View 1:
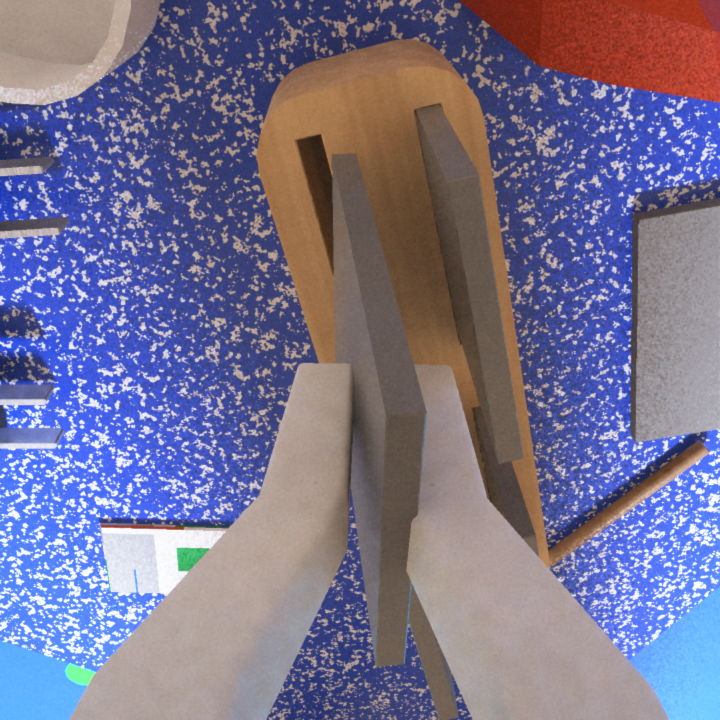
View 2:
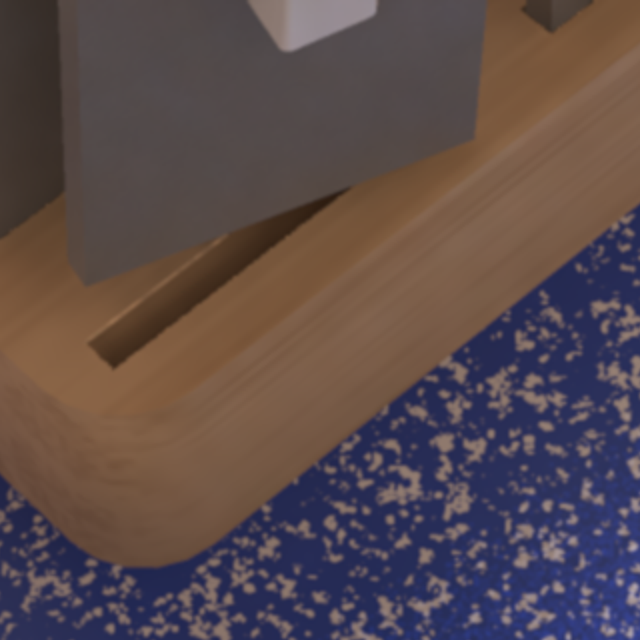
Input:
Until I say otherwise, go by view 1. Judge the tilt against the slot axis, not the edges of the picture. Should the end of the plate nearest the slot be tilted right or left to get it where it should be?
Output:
right

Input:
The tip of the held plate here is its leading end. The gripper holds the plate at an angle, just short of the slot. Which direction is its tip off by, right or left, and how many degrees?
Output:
Left, 4 degrees

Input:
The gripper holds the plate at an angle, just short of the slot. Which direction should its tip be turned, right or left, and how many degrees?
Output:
Right, 4 degrees

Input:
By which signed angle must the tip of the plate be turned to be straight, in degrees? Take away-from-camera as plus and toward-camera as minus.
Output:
+7°

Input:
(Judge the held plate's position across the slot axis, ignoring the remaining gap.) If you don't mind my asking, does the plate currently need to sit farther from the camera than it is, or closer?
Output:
closer

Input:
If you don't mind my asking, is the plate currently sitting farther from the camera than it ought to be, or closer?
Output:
farther

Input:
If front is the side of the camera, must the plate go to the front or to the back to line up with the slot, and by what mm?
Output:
To the front, 1 mm.

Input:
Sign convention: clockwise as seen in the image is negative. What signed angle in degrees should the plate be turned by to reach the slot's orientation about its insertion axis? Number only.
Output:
13
